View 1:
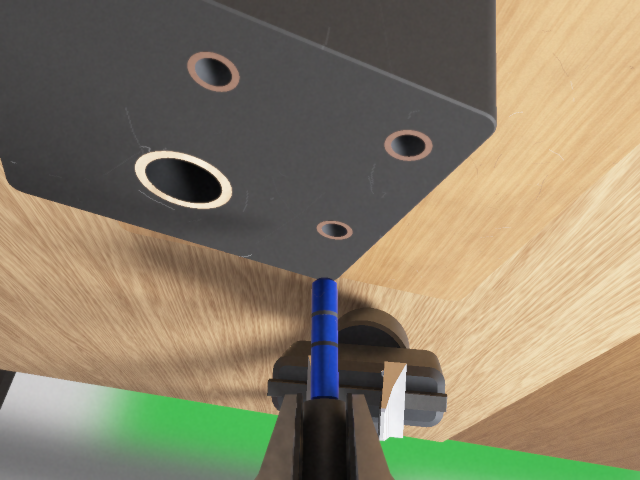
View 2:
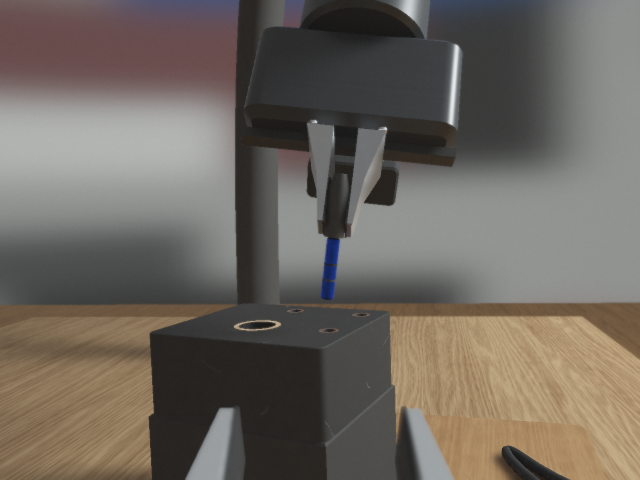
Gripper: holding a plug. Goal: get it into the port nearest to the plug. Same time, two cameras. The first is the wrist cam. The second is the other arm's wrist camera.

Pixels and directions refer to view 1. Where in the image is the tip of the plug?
(324, 281)

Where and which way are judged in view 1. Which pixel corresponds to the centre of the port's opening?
(334, 230)

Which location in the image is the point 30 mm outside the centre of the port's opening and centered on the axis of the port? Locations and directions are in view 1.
(317, 337)

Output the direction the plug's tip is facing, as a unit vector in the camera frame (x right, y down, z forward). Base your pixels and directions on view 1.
[0.00, -0.88, 0.47]

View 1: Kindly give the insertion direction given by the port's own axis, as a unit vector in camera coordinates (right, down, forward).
[0.14, -0.87, 0.48]

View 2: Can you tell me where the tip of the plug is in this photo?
(326, 299)

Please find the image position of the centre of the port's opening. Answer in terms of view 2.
(328, 330)

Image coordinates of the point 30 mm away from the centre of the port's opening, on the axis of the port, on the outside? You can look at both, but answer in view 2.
(326, 268)

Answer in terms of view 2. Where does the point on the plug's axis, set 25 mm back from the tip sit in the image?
(332, 247)

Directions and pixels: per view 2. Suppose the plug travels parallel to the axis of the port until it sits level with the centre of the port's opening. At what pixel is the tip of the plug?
(327, 330)

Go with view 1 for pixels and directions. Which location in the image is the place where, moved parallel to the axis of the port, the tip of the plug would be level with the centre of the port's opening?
(332, 229)

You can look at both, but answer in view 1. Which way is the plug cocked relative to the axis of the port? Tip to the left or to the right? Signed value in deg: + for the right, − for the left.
-8.3

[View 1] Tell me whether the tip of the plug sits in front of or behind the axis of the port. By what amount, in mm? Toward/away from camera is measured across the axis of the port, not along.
0.5 mm in front

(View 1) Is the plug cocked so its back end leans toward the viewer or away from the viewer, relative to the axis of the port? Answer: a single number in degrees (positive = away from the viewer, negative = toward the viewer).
0.0

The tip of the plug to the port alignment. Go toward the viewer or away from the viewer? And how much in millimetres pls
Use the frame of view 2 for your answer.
0.5 mm toward

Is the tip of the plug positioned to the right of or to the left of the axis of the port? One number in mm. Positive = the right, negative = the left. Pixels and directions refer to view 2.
-0.4
